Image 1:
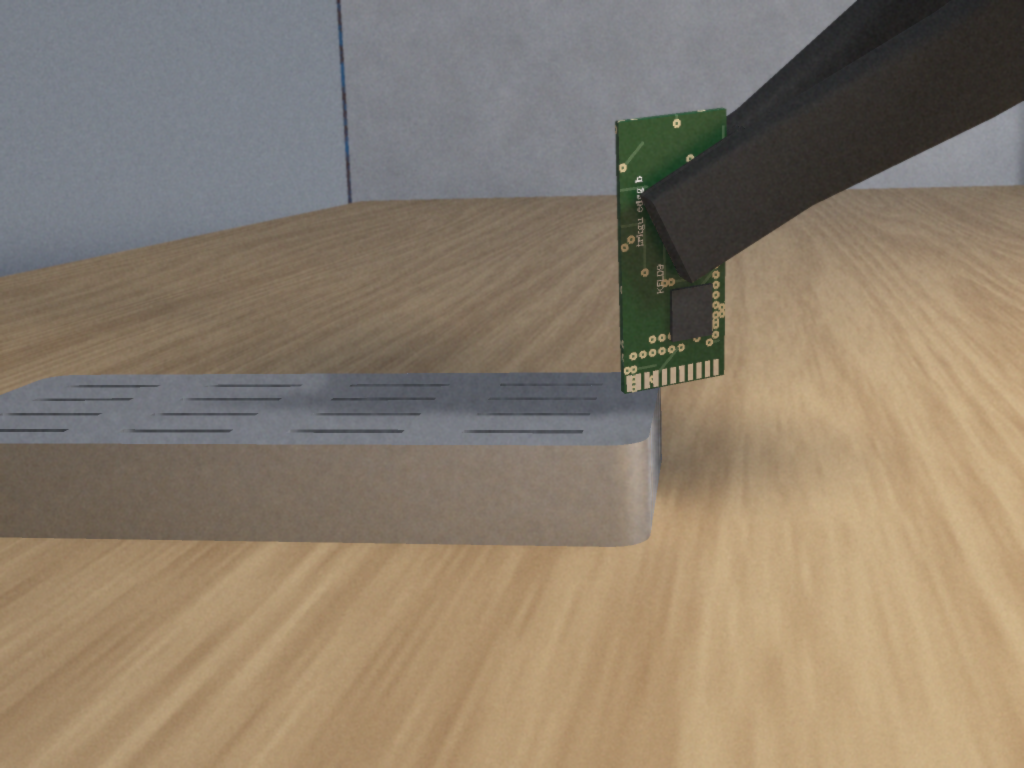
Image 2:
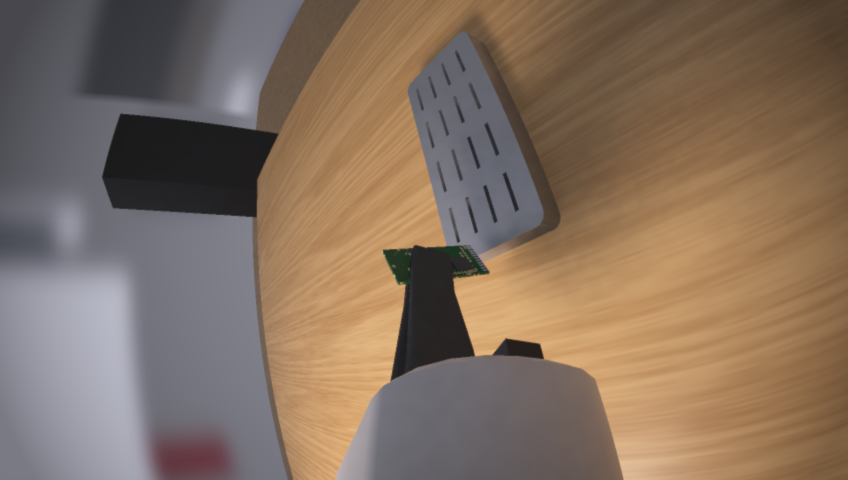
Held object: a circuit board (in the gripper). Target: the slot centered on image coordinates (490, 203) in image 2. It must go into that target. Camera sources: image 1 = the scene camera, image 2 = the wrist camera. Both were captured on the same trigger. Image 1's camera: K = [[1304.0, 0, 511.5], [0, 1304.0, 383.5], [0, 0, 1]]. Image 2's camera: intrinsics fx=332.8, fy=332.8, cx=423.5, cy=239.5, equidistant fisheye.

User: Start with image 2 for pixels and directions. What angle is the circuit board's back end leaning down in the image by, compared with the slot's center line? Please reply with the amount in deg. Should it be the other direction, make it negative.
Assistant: 5
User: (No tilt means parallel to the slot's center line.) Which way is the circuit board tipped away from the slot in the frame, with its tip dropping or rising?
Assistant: rising
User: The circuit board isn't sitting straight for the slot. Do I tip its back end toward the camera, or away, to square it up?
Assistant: Toward
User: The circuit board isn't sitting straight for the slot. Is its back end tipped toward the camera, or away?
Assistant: Away
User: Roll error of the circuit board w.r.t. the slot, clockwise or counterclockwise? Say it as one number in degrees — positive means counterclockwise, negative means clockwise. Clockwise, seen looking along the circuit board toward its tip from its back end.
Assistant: 28
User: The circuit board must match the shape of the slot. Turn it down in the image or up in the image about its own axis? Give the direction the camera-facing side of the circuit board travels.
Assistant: Down
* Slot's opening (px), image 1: [542, 398]
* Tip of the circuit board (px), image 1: [673, 383]
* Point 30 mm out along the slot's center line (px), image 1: [538, 265]
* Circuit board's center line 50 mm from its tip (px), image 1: [671, 145]
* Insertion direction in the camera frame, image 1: [0.03, 0.98, 0.19]
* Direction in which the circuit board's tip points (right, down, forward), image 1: [0.05, 0.93, 0.37]
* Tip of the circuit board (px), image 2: [479, 259]
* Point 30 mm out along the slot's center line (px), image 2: [454, 196]
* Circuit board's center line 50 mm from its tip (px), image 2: [401, 265]
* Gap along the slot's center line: 6.2 mm
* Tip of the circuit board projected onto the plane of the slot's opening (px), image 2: [486, 259]
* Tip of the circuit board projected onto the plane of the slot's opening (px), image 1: [673, 412]
